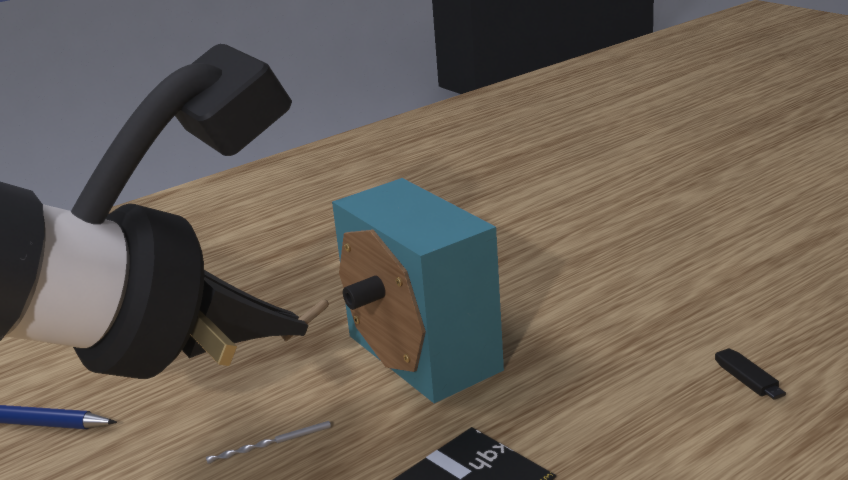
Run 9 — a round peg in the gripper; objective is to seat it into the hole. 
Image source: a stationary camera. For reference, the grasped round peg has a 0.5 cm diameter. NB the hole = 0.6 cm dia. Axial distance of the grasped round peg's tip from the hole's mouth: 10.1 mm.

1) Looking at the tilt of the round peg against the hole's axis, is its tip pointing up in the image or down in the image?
up

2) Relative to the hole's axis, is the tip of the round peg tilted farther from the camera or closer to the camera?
closer

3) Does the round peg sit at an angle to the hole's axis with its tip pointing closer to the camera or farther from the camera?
closer

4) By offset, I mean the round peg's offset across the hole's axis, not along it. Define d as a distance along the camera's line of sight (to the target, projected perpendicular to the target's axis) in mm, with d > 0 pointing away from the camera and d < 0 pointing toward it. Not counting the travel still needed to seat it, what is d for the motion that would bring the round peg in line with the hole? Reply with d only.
-3

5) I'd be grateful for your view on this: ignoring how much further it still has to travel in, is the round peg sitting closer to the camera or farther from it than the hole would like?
farther

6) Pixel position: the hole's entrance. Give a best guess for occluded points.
(348,298)

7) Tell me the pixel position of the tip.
(327,301)

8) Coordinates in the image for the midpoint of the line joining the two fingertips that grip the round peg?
(299,323)

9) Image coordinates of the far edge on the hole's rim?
(346,299)

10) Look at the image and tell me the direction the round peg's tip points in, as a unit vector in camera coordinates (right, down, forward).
[0.74, -0.61, 0.28]

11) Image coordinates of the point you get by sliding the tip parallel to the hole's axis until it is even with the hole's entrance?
(344,294)

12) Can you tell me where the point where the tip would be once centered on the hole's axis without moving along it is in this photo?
(331,305)
